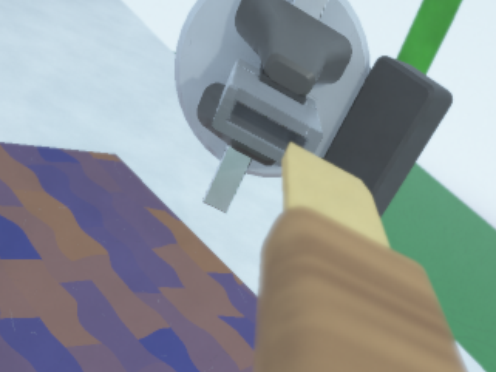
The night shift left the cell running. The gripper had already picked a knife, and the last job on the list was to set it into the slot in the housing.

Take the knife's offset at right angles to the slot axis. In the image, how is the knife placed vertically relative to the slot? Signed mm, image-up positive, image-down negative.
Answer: +6.0 mm
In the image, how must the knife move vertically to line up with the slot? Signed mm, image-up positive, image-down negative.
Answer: -6.0 mm
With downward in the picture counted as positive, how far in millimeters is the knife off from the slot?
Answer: -6.0 mm
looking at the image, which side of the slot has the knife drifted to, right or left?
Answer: right
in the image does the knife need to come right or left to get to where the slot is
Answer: left
